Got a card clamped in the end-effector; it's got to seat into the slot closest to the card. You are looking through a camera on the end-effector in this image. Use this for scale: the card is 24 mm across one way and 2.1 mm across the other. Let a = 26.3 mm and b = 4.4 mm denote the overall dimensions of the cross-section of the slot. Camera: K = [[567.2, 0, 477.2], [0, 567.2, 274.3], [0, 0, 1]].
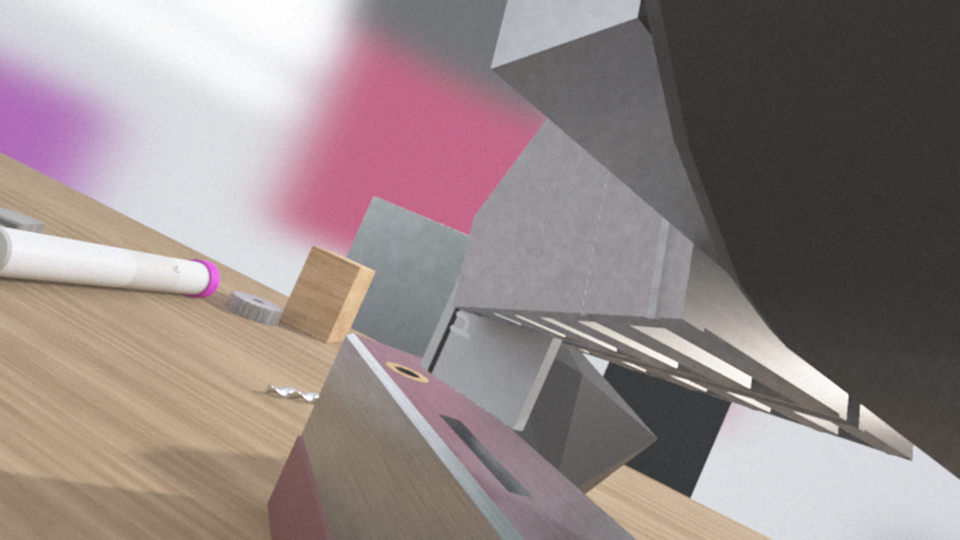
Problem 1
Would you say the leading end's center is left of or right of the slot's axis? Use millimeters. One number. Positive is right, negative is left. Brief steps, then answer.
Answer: Leading end at [465, 396], slot at [480, 450]
Gap along the axis ≈ 5.5 mm
Pushed straight in, it lands at [451, 428]
Its miss has a component of 35.5 px left
Scale that way ≈ 6.59 px/mm
Offset = 35.5 / 6.59 = 5.4 mm
Final answer: -5.4
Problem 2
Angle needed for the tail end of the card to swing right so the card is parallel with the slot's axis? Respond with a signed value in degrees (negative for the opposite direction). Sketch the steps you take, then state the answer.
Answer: Leading end at [465, 396]
10 mm back along its center line: [491, 337]
If it were straight, that would be at [491, 337]
The difference has a component of 0.0 px right
At about 6.34 px/mm, that's 0.0 / 6.34 = 0.0 mm
Its tail end leans asin(0.0 / 10) = 0° that way
Final answer: 0
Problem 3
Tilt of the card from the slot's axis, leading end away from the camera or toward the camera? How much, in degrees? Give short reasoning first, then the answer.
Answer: Leading end at [465, 396]
10 mm back along its center line: [491, 337]
If it were straight, that would be at [491, 337]
The difference has a component of 0.0 px away from the camera
At about 0.46 px/mm, that's 0.0 / 0.46 = 0.0 mm
Its tail end leans asin(0.0 / 10) = 0° that way
Final answer: 0°
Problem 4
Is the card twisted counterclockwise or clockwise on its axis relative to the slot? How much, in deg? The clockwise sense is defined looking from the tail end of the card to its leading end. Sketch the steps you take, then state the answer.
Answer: Across its leading end, its midline runs from [423, 367] to [517, 431]
Matched to the slot, that would run from [439, 372] to [499, 426]
So it's rolled about 17° counterclockwise
Final answer: Counterclockwise, 17°
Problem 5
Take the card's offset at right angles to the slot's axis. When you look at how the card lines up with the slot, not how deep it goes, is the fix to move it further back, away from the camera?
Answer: No
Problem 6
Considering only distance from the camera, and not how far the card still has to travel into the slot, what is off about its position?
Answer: It is too far from the camera
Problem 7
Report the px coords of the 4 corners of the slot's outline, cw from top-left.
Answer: [437, 413], [459, 420], [536, 499], [508, 492]
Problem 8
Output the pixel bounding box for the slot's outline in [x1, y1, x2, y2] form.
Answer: [437, 413, 536, 499]
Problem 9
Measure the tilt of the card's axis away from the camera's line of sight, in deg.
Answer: 80°
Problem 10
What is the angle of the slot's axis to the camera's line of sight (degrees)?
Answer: 76°
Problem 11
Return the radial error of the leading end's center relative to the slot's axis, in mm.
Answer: 7.4 mm
